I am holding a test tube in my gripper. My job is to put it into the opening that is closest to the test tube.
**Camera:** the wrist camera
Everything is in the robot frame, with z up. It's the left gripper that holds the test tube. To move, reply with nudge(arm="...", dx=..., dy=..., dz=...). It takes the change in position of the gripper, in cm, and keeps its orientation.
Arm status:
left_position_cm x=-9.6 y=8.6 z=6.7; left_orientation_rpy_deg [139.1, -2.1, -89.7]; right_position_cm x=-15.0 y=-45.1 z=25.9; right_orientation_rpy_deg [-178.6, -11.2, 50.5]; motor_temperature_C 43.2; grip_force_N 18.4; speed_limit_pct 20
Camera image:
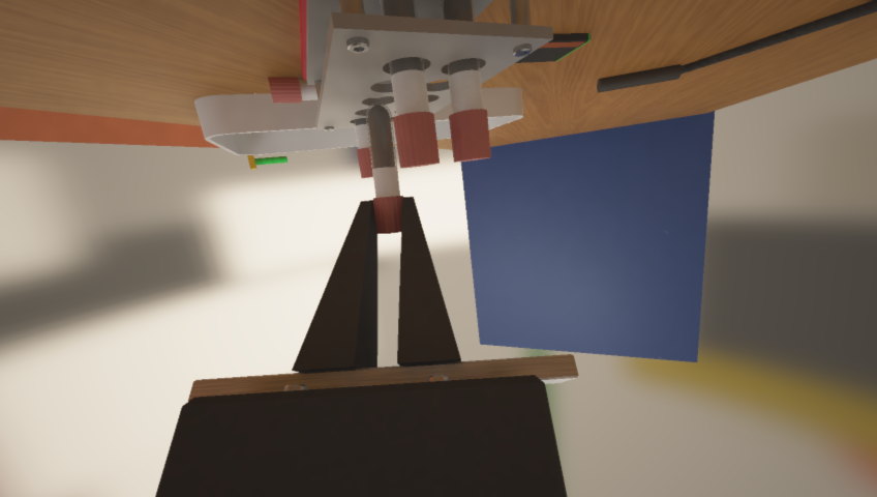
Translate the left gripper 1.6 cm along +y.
nudge(arm="left", dx=0.0, dy=1.6, dz=0.0)
